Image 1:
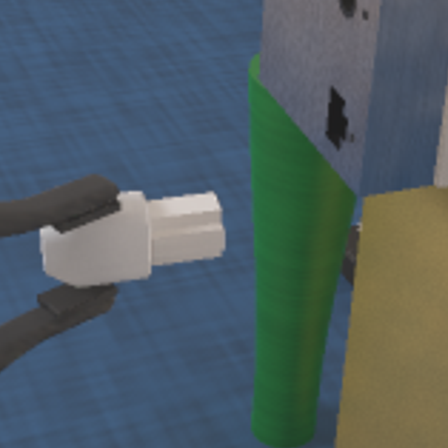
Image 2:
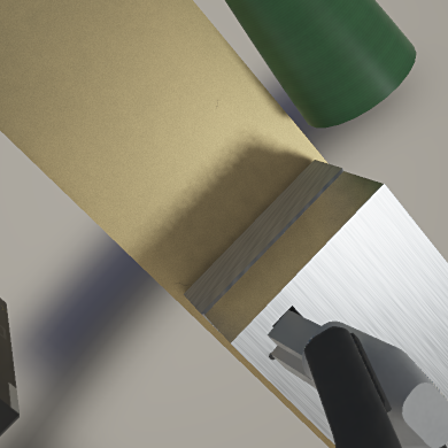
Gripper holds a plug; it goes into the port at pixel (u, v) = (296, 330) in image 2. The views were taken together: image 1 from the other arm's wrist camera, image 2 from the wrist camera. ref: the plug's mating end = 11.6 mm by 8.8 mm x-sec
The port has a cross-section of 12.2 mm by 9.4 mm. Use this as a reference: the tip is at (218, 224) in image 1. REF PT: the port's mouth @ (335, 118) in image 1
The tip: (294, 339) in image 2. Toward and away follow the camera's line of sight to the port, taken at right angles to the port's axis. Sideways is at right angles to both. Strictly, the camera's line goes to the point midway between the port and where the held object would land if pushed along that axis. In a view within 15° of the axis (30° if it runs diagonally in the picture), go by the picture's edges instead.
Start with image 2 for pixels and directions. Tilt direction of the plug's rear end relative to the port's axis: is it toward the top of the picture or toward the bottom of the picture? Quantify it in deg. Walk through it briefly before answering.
Tip at (294, 339)
30 mm back along its center line: (401, 399)
If it were straight, that would be at (390, 424)
The difference has a component of 25.5 px toward the top of the picture
At about 6.42 px/mm, that's 25.5 / 6.42 = 4.0 mm
Its rear end leans asin(4.0 / 30) = 8° that way, so its tip points toward the bottom of the picture
Final answer: 8° up
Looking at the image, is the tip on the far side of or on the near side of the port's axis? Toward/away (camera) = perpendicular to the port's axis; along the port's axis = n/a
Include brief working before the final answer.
Image 2: tip at (294, 339), port at (296, 330)
Image 1: tip at (218, 224), port at (335, 118)
Let g be the gap along the axis, d the offset away from image 2's camera, and s the offset downward in image 2
s ≈ 1.8 mm
In image 2 it looks 0.9 mm out along the axis: 0.62 g + 0.79 d - 0.01 s = 0.9
In image 1 it looks 27.0 mm out along the axis: 0.91 g - 0.18 d - 0.36 s = 27.0
Solving: g = 26.5 mm, d = -19.6 mm
Final answer: near side
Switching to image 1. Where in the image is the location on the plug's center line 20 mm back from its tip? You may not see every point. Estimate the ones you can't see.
(122, 237)
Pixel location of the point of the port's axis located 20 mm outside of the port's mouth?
(246, 130)
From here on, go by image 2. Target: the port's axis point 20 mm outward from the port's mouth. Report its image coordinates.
(342, 369)
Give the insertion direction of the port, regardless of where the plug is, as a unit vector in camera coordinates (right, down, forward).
[-0.25, -0.18, 0.95]
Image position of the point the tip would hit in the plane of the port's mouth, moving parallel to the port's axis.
(239, 292)
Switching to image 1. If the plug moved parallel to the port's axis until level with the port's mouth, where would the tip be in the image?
(333, 204)
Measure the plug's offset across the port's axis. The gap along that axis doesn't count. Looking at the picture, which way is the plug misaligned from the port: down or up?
Down
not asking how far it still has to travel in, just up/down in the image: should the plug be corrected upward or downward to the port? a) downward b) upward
b
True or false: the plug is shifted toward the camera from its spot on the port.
False
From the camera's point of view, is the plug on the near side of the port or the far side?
The far side.
